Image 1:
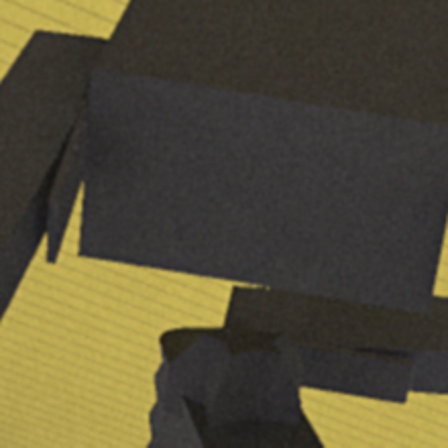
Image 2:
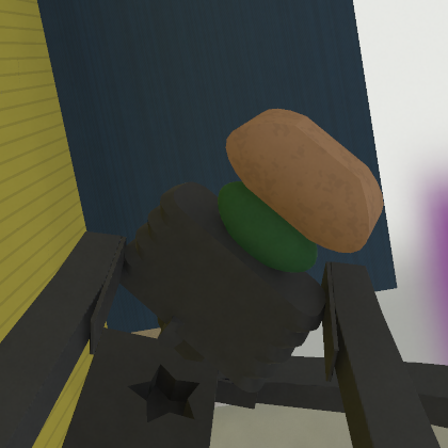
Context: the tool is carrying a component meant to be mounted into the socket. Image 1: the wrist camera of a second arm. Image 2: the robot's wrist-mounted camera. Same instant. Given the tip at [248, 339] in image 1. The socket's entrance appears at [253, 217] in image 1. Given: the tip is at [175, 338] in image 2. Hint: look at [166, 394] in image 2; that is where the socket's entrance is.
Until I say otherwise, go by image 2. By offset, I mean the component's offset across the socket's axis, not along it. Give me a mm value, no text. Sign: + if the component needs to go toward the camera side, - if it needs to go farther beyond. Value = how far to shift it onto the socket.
-1
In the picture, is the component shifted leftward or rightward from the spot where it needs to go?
It's shifted leftward.
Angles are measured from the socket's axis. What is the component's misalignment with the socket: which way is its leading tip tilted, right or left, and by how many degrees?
Left, 19 degrees
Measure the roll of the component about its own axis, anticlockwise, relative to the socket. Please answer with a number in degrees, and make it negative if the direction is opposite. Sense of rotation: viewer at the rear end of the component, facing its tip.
-21
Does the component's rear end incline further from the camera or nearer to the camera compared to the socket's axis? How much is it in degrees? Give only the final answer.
0°
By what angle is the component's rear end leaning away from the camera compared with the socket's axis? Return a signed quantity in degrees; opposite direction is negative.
0
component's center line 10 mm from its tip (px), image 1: [238, 409]
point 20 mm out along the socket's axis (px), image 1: [237, 337]
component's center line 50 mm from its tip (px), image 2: [288, 200]
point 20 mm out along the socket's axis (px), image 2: [181, 339]
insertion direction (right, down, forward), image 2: [-0.27, 0.86, 0.43]
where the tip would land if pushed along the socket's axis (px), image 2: [159, 397]
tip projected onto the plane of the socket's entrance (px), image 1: [265, 212]
